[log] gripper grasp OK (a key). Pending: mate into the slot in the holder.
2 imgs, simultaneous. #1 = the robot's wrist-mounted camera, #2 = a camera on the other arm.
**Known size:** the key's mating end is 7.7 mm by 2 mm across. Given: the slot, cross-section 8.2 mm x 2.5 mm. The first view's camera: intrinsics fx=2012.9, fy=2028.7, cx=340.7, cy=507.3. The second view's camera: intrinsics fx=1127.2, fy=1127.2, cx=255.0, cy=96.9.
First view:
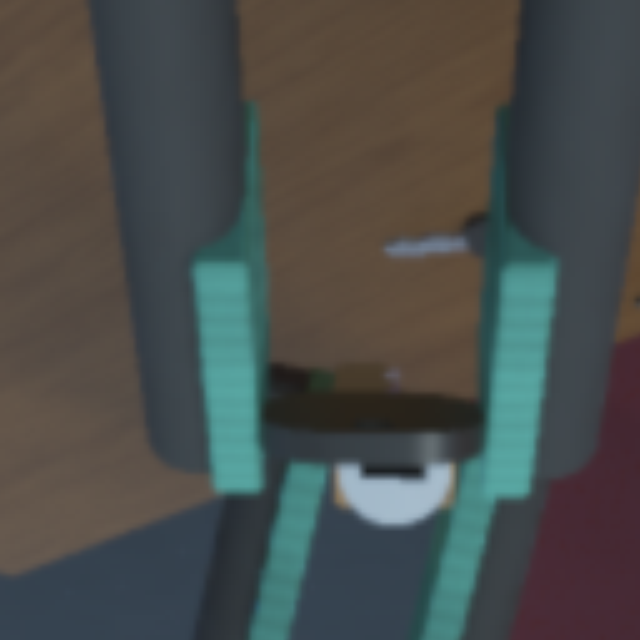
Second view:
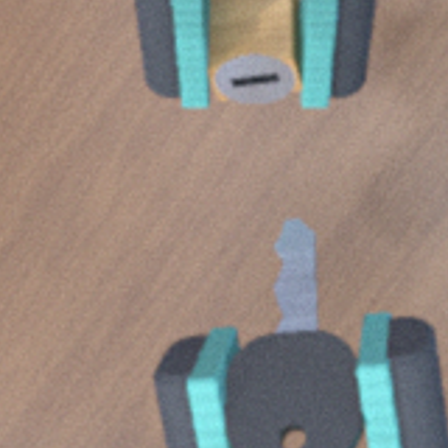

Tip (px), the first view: [369, 370]
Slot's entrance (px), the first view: [394, 469]
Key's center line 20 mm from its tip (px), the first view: [371, 405]
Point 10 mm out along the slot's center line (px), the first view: [395, 488]
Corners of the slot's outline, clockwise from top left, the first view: [361, 458], [428, 459], [428, 480], [360, 479]
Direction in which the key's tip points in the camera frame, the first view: [0.01, -0.24, 0.97]
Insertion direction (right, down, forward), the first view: [0.02, -0.24, 0.97]
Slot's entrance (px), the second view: [255, 80]
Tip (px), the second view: [293, 222]
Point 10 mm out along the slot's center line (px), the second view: [255, 128]
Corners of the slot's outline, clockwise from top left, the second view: [229, 78], [277, 72], [280, 81], [233, 87]
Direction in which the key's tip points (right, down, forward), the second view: [0.01, -0.81, 0.59]
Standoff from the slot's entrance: 19.2 mm
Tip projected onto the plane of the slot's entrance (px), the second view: [291, 128]
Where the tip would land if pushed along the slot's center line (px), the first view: [370, 342]
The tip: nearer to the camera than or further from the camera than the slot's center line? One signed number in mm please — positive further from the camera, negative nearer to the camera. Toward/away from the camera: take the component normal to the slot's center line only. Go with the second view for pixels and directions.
14.5
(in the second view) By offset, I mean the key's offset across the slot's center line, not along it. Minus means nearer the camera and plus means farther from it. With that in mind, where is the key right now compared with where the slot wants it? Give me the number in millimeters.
+14.5 mm
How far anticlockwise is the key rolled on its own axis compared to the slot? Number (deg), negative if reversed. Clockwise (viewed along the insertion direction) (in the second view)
0
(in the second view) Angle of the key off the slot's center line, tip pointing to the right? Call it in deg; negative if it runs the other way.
1
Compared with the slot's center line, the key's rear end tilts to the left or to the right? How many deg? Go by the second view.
1 degree left
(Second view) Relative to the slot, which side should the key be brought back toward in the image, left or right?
Left
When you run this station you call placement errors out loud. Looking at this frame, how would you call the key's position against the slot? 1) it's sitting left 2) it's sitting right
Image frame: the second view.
2
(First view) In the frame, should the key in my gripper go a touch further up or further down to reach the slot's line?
down
